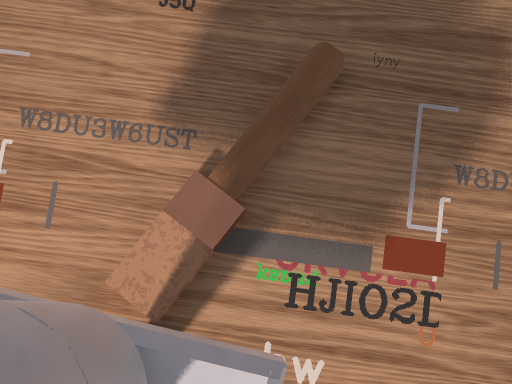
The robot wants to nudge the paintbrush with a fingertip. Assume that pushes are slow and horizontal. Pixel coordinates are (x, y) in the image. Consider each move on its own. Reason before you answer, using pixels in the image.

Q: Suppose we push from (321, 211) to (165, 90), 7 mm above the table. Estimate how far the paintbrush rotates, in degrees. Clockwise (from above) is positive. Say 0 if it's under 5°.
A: Center of mass: (223, 188)
Looking along the push, its line passes 21 mm right of the center of mass.
Pushing on the right turns it counterclockwise.
Answer: -47

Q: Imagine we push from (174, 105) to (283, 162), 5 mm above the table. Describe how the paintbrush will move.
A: Center of mass: (223, 188)
Looking along the push, its line passes 26 mm left of the center of mass.
Pushing on the left turns it clockwise.
Answer: It slides, and turns clockwise by about 25° (seen from above).

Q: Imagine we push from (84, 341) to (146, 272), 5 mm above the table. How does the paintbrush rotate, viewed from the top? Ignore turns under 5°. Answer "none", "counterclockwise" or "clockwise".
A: Center of mass: (223, 188)
The line of the push goes through the center of mass.
That leaves almost no lever to turn it.
Answer: none

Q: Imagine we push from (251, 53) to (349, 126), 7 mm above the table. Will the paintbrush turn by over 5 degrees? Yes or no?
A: Center of mass: (223, 188)
Looking along the push, its line passes 65 mm left of the center of mass.
Pushing on the left turns it clockwise.
Answer: Yes

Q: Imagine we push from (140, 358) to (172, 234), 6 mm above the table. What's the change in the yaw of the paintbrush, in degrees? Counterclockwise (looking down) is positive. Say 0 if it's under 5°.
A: Center of mass: (223, 188)
Looking along the push, its line passes 20 mm left of the center of mass.
Pushing on the left turns it clockwise.
Answer: -8
